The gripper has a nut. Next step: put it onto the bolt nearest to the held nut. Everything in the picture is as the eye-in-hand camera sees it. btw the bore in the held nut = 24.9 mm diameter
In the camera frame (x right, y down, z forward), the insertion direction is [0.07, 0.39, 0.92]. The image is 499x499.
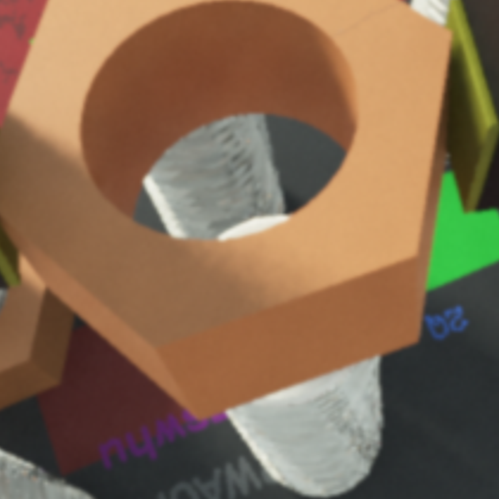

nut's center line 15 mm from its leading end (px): (227, 142)
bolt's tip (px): (276, 306)
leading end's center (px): (250, 215)
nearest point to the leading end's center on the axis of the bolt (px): (259, 257)
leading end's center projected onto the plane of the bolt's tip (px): (267, 269)

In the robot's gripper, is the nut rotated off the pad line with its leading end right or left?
right
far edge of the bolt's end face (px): (249, 225)
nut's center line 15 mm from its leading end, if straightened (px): (231, 157)

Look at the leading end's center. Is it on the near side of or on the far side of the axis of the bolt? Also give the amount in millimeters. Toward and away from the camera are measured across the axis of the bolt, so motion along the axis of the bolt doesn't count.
5 mm to the far side

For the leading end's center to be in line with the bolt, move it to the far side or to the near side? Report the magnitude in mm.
5 mm to the near side

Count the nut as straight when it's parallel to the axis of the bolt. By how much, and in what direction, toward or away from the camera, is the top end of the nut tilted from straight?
6.0° away from the camera
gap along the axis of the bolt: 18 mm
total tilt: 6.0°
